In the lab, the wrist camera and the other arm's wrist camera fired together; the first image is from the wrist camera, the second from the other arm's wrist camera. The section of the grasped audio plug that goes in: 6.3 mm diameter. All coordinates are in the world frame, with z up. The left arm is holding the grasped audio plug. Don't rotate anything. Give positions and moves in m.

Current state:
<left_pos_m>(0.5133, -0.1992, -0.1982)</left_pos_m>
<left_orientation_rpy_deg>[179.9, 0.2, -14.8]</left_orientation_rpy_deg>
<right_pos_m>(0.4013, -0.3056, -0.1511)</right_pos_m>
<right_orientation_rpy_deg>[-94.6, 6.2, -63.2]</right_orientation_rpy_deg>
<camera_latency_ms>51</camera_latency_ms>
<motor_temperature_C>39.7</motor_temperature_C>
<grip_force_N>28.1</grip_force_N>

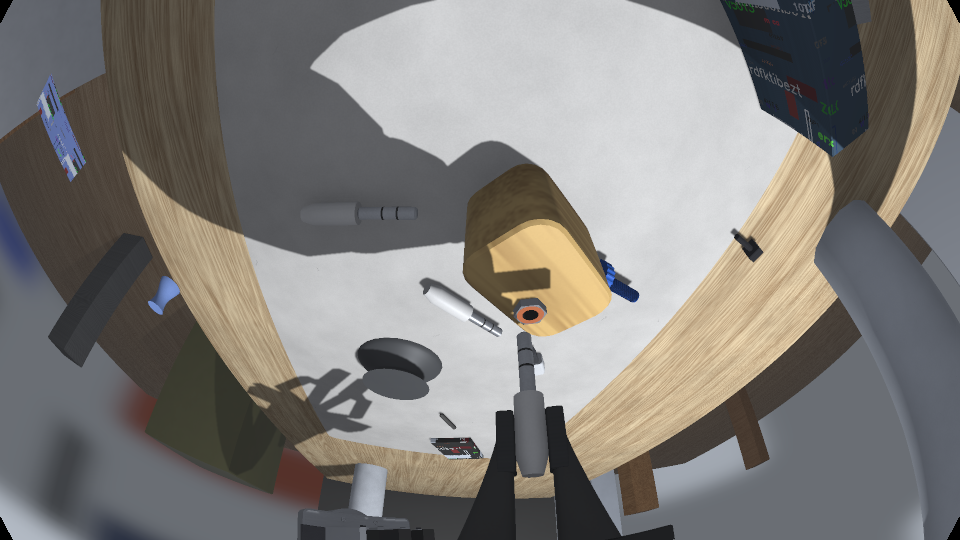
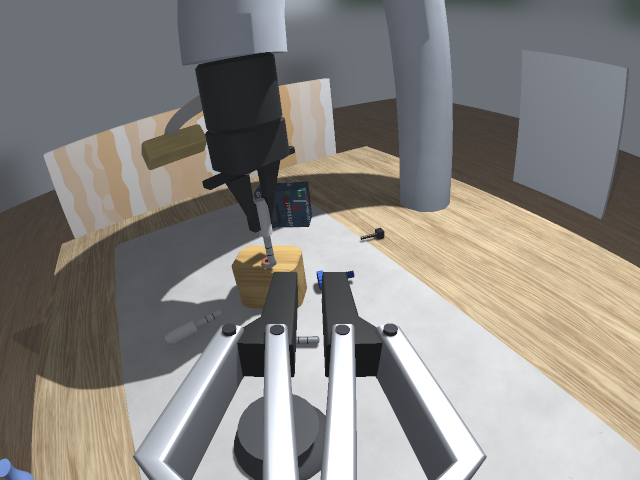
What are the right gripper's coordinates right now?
(0.4013, -0.3056, -0.1511)
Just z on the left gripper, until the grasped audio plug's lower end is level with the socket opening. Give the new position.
(0.5133, -0.1992, -0.2016)
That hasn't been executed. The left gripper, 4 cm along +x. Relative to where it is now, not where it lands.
(0.0400, 0.0000, 0.0000)
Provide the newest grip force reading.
28.1 N
